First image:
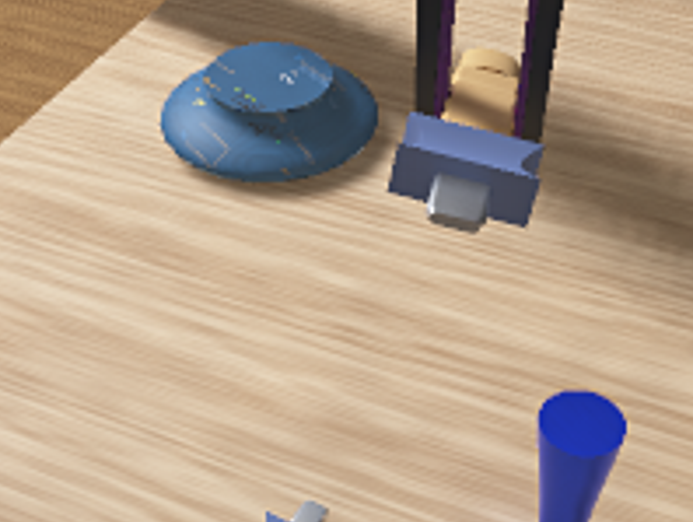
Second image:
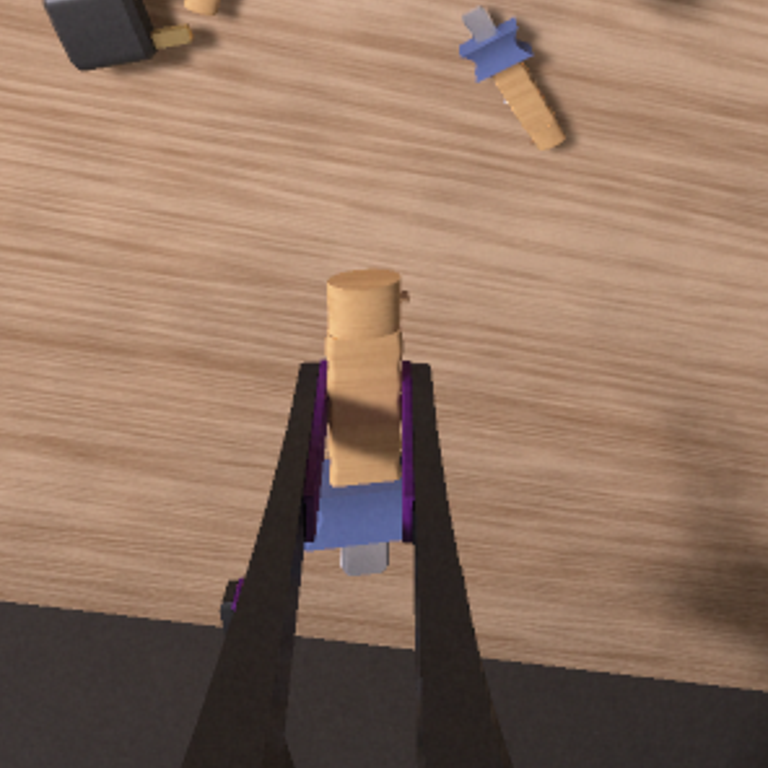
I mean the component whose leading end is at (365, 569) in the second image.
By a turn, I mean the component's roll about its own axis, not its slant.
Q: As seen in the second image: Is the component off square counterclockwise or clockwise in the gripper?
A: Counterclockwise
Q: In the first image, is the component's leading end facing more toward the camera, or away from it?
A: Toward
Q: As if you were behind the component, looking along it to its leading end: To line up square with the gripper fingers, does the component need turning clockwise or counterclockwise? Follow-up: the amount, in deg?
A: Clockwise, 8.8 degrees
